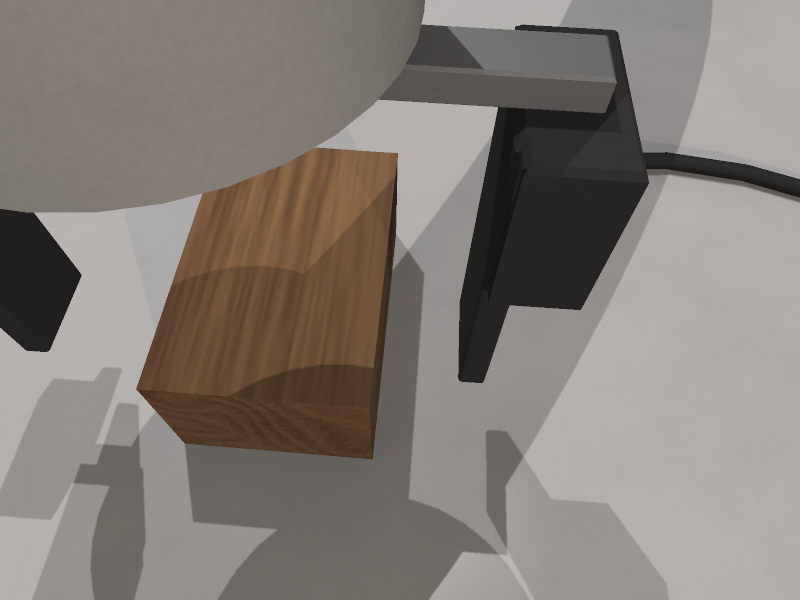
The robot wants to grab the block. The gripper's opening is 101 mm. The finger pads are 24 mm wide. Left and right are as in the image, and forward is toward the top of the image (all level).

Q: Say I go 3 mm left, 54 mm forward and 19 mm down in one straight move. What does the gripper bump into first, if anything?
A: Nothing
